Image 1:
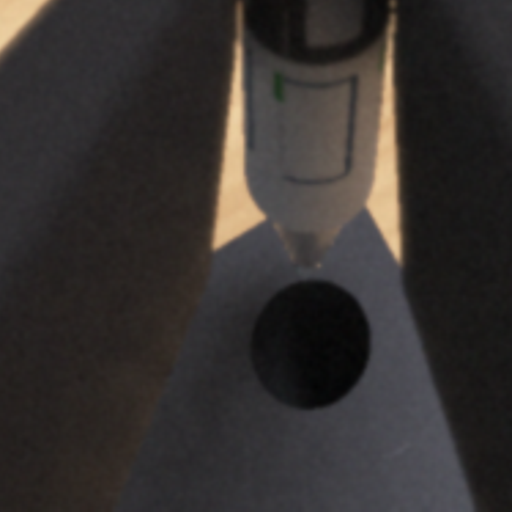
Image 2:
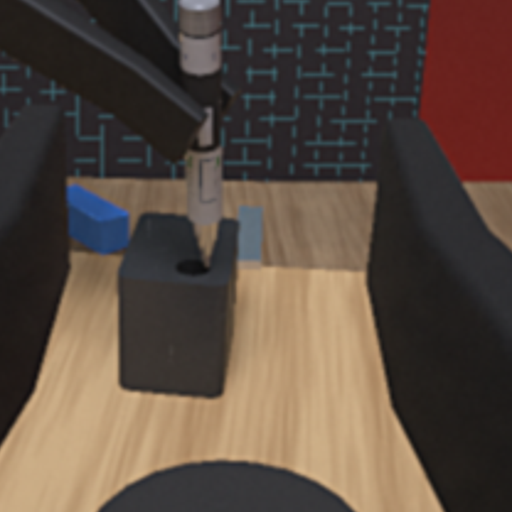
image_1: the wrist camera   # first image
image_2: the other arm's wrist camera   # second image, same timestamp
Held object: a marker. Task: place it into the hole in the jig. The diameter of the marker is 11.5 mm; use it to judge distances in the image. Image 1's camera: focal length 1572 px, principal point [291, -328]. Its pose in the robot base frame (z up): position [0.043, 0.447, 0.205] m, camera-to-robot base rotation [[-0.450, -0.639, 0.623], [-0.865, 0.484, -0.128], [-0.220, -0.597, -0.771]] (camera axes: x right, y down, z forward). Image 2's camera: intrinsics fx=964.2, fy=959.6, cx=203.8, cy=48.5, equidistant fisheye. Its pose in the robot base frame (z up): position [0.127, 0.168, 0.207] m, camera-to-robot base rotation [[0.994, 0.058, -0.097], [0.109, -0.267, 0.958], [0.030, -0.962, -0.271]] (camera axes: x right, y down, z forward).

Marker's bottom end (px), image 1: [305, 274]
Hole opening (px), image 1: [310, 343]
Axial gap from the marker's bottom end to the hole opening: 2.8 mm
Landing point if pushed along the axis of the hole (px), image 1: [311, 282]
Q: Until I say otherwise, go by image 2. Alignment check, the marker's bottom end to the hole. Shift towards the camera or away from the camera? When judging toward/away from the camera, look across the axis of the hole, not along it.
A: Away
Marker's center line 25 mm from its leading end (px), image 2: [205, 208]
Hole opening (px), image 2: [193, 267]
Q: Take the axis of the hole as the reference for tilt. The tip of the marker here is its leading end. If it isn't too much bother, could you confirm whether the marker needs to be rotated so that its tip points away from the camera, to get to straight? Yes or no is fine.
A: No
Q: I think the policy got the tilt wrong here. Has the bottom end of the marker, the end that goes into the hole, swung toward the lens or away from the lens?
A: away
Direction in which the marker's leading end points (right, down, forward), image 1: [-0.01, 0.68, 0.73]
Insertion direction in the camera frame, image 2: [-0.03, 0.96, 0.27]
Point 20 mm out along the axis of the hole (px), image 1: [262, 281]
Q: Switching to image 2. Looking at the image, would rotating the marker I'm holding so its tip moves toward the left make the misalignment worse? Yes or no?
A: No
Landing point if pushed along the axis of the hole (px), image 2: [206, 272]
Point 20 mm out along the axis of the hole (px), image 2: [194, 215]
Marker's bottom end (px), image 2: [207, 265]
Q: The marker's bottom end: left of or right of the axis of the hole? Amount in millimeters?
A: 4.7 mm right
